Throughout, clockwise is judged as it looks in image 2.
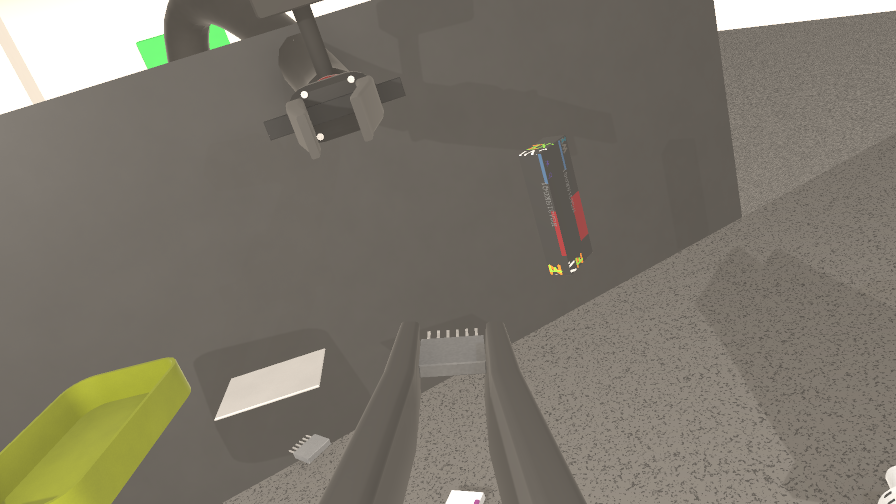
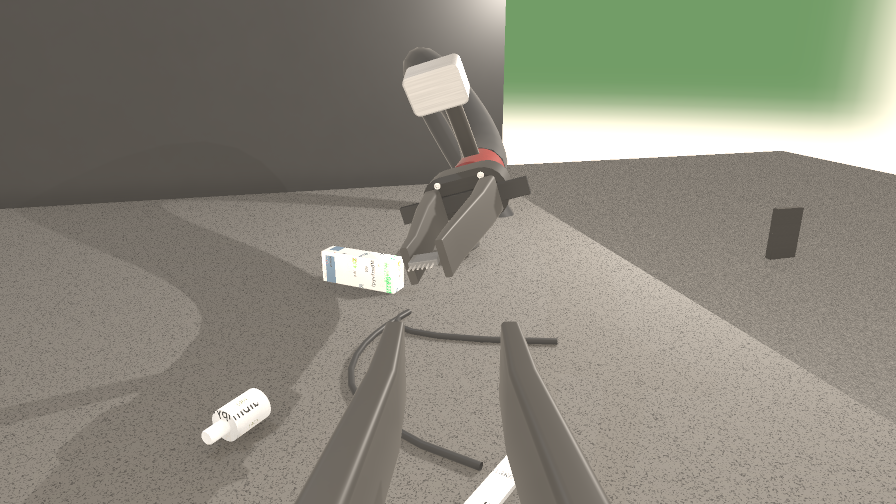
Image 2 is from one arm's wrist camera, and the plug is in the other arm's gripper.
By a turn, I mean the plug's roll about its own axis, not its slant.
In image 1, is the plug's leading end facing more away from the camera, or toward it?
away
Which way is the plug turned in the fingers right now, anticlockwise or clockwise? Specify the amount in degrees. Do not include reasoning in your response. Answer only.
clockwise, 4°
